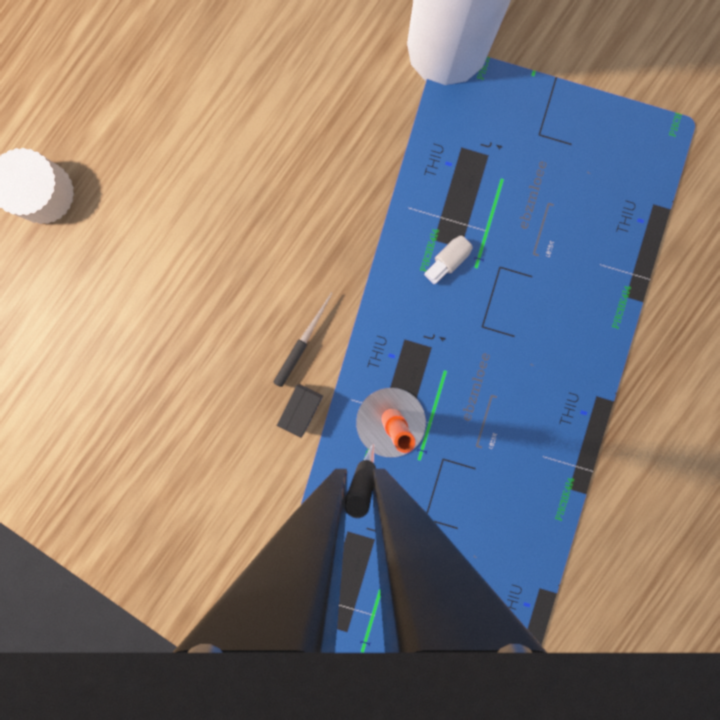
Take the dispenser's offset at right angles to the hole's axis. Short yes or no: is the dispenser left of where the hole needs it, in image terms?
Yes
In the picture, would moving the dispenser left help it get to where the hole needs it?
No
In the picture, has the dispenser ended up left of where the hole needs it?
Yes
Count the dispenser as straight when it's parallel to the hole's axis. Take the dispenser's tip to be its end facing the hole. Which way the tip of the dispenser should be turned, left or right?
It should be turned to the left.
